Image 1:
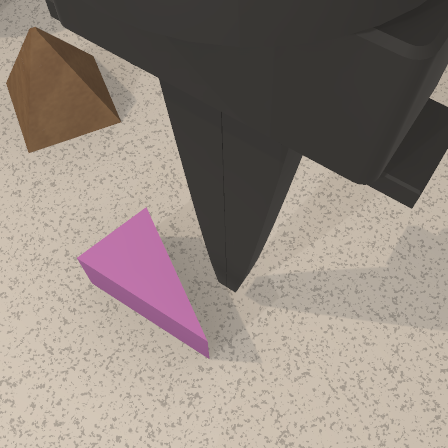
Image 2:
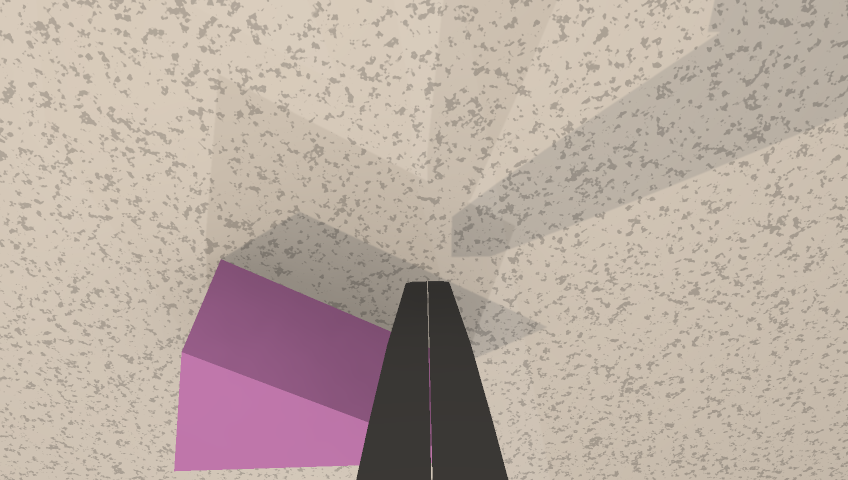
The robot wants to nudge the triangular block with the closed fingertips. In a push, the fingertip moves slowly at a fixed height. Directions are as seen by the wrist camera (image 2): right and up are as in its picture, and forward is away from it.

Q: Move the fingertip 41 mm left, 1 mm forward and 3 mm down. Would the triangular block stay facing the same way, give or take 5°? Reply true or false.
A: false
